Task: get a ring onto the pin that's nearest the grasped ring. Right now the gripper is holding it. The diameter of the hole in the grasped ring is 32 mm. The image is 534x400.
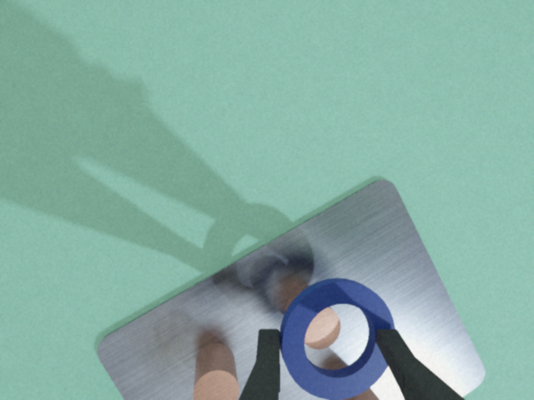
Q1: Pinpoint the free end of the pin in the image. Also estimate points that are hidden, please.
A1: [320, 327]

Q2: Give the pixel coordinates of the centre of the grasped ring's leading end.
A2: [335, 334]

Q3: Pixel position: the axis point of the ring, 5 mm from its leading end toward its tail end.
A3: [339, 339]

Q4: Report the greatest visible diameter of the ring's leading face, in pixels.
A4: 115 px

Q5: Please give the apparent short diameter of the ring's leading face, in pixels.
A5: 105 px

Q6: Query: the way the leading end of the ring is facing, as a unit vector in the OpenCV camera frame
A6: [-0.17, -0.03, 0.99]

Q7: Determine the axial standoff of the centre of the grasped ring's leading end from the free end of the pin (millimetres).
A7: 7.4 mm

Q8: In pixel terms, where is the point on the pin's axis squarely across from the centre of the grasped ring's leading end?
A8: [325, 334]

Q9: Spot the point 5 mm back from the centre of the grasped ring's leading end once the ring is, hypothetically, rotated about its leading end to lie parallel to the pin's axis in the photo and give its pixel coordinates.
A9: [339, 339]

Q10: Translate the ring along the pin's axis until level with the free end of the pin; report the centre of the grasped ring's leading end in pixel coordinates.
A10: [329, 328]

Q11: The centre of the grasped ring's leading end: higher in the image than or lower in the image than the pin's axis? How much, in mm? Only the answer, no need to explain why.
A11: lower, 0.3 mm

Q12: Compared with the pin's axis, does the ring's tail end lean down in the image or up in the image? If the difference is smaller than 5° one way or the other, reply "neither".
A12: neither

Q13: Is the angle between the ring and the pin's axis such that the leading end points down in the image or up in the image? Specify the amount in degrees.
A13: 0.0°

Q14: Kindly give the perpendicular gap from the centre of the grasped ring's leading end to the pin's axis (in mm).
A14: 4.5 mm
